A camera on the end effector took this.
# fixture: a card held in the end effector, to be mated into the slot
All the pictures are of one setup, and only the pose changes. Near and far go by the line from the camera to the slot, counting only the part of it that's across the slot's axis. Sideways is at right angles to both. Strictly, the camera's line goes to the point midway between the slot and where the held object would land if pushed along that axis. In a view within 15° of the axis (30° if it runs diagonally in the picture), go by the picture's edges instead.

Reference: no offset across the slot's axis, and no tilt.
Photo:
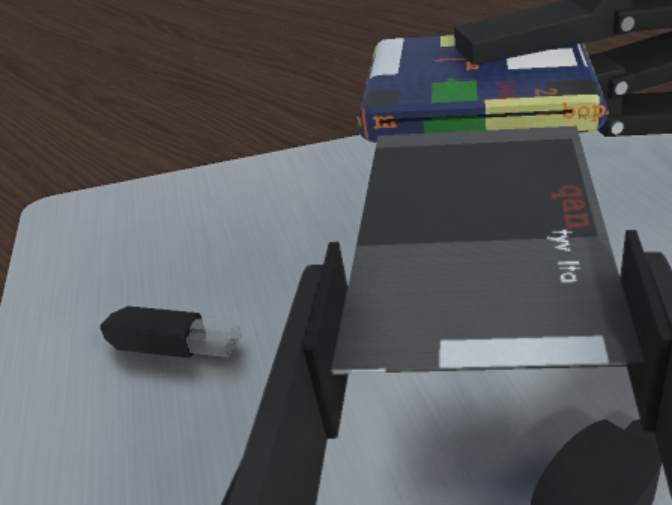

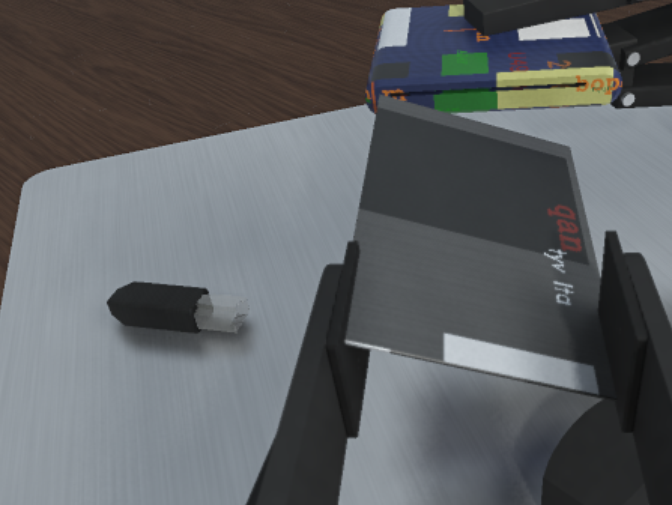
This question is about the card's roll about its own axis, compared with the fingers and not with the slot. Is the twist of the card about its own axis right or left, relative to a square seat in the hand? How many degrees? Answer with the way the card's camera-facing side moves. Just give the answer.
21 deg right
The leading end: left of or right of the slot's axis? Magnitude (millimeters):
3.3 mm left
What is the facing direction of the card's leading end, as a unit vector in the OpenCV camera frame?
[0.03, -0.64, 0.77]

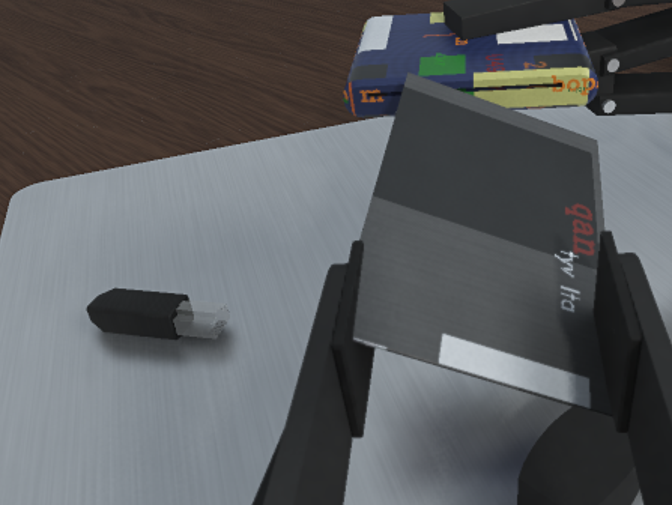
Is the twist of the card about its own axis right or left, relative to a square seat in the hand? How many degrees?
23 deg right
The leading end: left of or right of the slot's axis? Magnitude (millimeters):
10.6 mm right
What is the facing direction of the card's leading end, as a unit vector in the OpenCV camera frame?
[0.12, -0.69, 0.71]

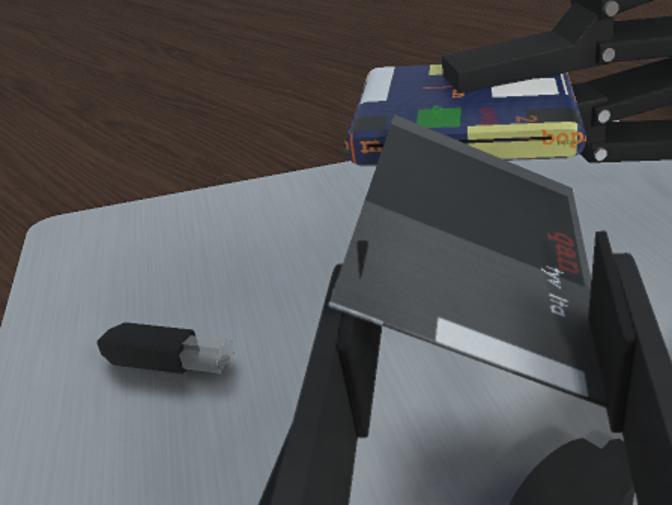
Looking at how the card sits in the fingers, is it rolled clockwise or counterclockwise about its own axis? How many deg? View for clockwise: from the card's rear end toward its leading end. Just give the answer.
26 deg clockwise
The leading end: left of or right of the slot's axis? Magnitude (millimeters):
7.4 mm right
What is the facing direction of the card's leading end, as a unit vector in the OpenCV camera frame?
[0.08, -0.52, 0.85]

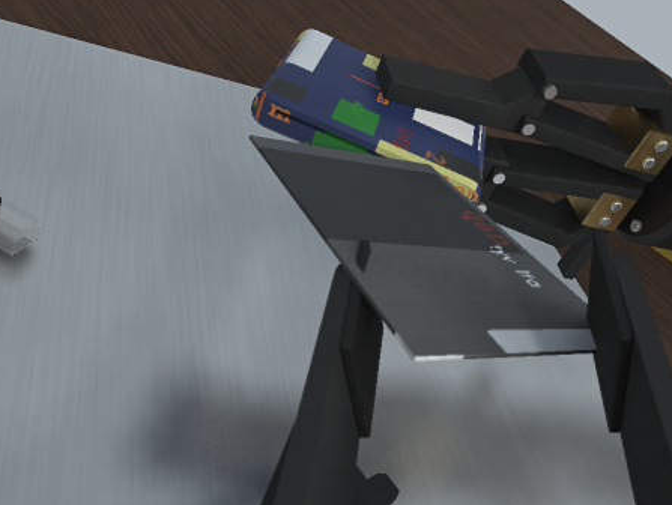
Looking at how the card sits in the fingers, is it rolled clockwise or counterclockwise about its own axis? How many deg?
28 deg clockwise
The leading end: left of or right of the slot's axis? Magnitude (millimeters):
4.4 mm left
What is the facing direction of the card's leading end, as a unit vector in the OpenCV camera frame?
[-0.49, -0.51, 0.71]

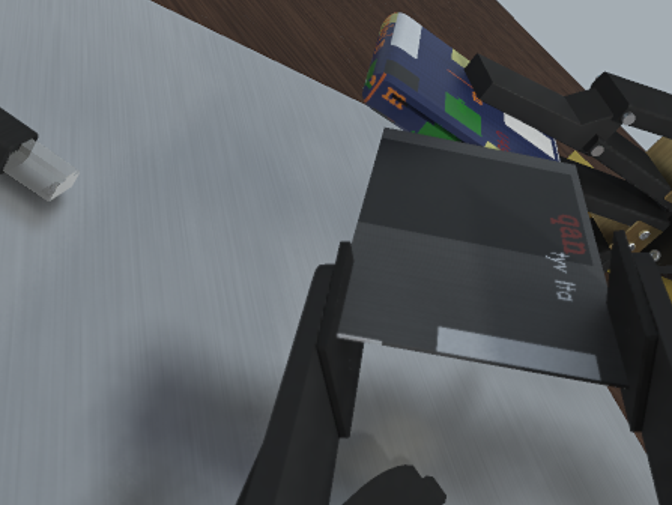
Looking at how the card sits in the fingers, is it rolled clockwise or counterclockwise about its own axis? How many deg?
15 deg clockwise
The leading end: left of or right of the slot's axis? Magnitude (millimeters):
2.7 mm right
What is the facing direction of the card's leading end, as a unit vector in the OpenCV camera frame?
[0.05, -0.54, 0.84]

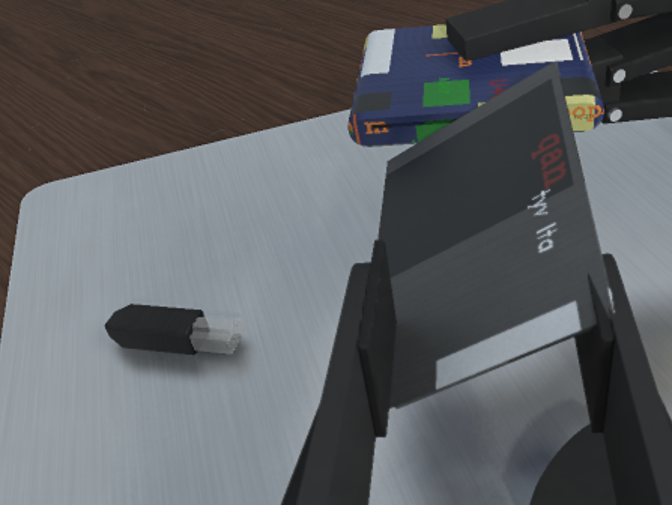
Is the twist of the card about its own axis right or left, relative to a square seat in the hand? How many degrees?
32 deg left
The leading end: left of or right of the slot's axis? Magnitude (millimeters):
0.3 mm left
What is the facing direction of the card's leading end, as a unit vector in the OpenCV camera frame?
[0.02, -0.67, 0.74]

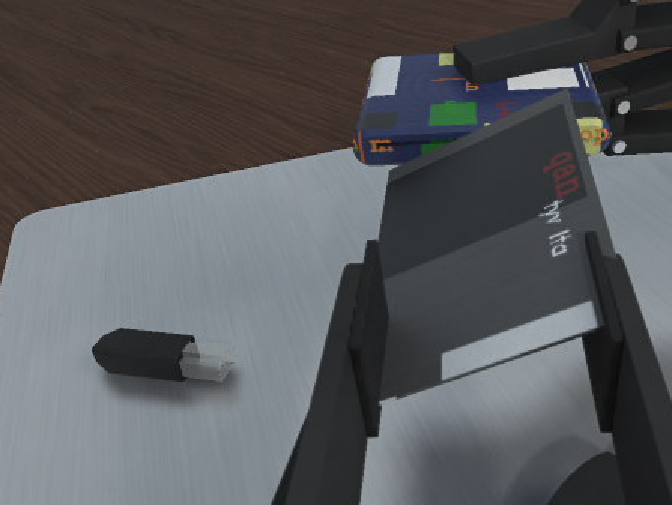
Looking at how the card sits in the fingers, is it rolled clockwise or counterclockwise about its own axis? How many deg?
25 deg counterclockwise
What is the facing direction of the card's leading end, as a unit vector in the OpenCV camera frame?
[0.03, -0.60, 0.80]
